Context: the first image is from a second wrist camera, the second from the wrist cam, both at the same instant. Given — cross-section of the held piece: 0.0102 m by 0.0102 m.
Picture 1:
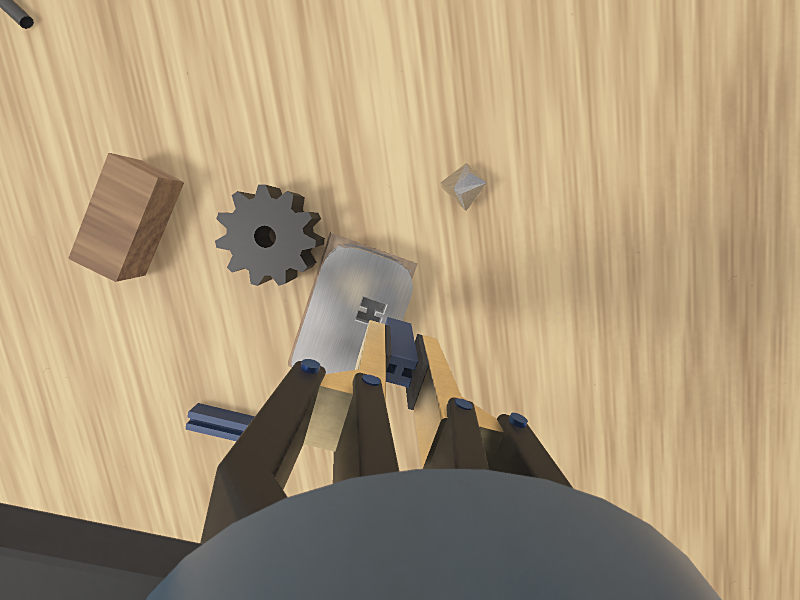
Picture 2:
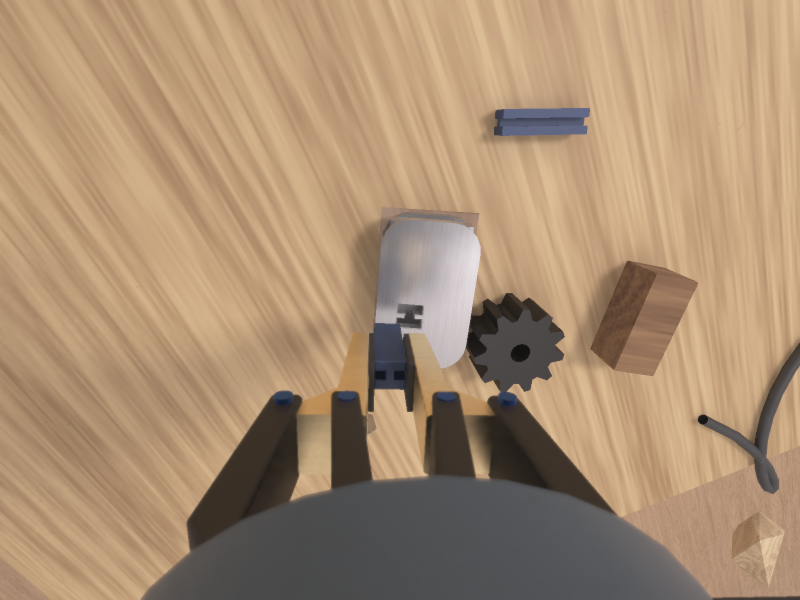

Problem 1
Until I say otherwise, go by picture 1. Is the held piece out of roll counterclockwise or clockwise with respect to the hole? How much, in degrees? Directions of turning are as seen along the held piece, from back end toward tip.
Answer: 3° counterclockwise
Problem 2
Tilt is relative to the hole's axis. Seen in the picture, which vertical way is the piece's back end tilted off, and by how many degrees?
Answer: Down, 4°
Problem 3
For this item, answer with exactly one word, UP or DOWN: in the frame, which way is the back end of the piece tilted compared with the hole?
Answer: DOWN
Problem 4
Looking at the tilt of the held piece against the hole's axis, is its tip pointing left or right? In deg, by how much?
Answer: 3° right
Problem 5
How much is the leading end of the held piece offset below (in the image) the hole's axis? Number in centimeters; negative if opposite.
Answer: 0.32
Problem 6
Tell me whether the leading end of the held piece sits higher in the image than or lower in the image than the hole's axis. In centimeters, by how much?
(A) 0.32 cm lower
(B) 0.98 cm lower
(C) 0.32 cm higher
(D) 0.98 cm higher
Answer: A
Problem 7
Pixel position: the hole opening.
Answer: (370, 312)
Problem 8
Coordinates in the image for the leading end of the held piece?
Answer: (395, 331)
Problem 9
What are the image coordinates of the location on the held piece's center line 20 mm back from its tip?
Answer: (397, 350)
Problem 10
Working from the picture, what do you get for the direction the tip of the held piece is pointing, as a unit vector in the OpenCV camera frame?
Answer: [-0.04, -0.29, 0.96]
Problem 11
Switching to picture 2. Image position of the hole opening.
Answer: (409, 316)
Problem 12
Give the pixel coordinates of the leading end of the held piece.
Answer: (386, 334)
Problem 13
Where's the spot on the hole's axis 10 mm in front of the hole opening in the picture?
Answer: (410, 326)
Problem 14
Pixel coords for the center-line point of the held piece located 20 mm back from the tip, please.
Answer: (388, 354)
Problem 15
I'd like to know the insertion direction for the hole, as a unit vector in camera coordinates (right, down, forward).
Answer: [0.00, -0.36, 0.93]
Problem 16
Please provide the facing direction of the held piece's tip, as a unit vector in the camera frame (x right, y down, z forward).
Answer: [-0.04, -0.29, 0.96]
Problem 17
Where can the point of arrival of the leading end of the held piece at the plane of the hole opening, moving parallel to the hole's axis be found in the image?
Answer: (387, 315)
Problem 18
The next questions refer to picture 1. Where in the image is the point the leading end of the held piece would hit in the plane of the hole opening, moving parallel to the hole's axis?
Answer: (391, 318)
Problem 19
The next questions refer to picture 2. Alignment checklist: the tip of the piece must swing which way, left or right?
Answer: right
